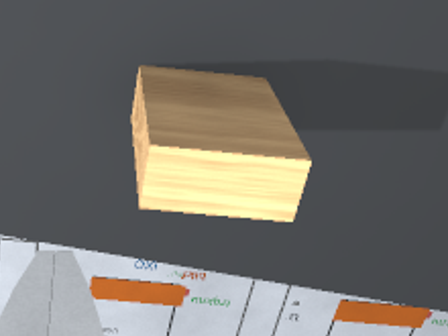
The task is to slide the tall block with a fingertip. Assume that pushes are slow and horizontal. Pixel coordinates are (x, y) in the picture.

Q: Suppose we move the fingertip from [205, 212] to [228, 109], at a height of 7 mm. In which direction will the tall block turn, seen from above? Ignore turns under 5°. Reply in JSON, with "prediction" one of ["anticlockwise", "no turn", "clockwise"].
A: {"prediction": "anticlockwise"}
